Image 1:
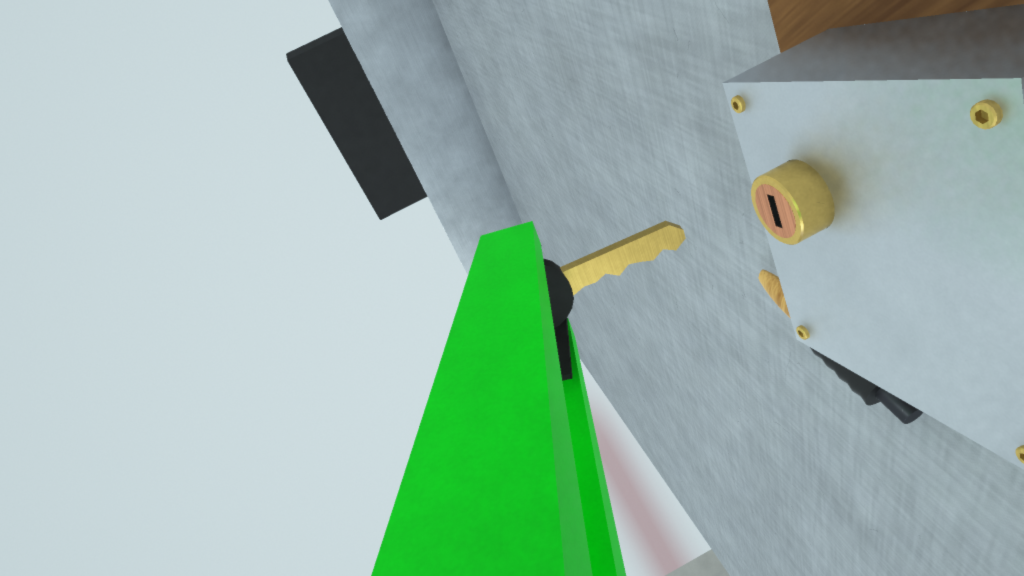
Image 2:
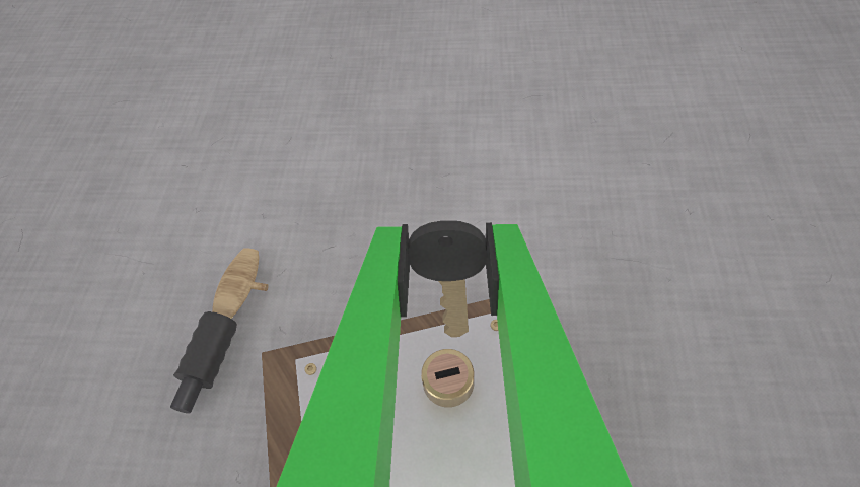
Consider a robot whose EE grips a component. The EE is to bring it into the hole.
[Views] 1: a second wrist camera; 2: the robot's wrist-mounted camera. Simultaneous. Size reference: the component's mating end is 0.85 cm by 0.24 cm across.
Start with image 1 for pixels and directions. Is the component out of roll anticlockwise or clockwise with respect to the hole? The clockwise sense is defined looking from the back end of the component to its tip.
clockwise
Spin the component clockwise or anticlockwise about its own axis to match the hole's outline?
anticlockwise
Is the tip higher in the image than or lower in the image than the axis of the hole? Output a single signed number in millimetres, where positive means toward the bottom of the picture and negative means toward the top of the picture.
-6.1
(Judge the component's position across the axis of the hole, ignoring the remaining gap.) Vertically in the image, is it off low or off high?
High
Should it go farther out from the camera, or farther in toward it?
Farther in toward the camera, 1.9 mm.
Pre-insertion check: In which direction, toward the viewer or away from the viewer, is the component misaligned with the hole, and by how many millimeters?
Away from the viewer, 1.9 mm
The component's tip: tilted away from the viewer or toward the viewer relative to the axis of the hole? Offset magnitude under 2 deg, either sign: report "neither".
toward
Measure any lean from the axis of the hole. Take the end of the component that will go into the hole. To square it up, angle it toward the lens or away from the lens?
Away from the lens
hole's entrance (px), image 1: (774, 211)
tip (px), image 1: (682, 231)
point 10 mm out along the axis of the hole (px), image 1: (739, 230)
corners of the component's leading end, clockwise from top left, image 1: (679, 225), (683, 229), (685, 238), (681, 233)
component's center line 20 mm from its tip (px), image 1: (606, 265)
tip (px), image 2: (455, 333)
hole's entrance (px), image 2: (447, 373)
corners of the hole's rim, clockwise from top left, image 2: (434, 372), (458, 366), (460, 374), (436, 380)
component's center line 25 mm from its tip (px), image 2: (450, 287)
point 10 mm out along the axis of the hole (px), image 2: (446, 362)
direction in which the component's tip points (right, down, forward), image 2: [0.09, 0.66, 0.75]
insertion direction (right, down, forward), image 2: [0.06, 0.54, 0.84]
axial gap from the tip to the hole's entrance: 21.8 mm
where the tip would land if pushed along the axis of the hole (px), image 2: (457, 358)
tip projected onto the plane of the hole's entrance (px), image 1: (759, 191)
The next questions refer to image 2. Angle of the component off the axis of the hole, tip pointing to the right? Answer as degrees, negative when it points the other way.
1
